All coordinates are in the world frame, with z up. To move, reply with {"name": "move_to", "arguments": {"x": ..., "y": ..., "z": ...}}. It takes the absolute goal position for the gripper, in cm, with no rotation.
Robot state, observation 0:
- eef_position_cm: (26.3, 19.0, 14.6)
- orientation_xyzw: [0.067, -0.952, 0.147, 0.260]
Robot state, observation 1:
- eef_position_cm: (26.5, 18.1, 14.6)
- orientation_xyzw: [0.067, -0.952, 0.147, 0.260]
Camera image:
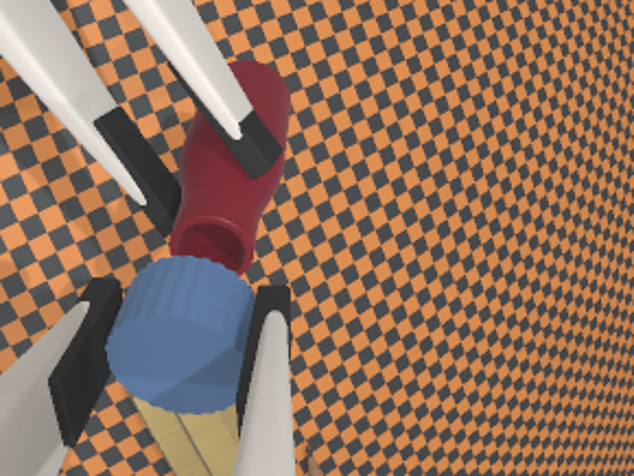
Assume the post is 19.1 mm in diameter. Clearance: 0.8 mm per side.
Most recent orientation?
[0.067, -0.952, 0.147, 0.260]
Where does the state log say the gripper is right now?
(26.5, 18.1, 14.6)
